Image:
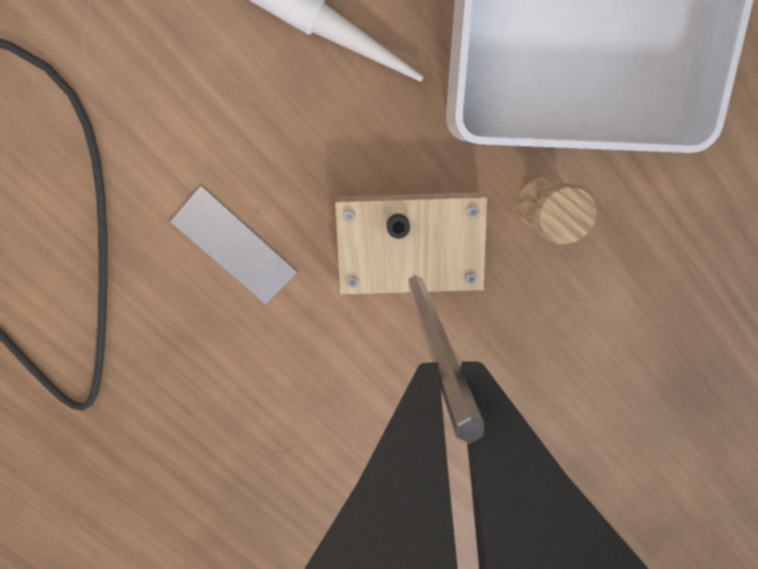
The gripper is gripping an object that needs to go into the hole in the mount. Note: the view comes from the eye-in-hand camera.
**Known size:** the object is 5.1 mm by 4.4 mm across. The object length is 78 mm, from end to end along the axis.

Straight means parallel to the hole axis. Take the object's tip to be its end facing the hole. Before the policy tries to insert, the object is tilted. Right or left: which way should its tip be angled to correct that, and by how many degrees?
Right, 2.4 degrees

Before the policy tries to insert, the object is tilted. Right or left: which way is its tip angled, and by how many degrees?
Left, 2.4 degrees

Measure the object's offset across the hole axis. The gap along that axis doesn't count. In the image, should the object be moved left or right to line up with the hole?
Left

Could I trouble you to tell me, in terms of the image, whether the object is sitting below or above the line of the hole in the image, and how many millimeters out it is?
Below, 7 mm

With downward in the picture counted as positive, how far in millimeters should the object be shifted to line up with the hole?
-7 mm
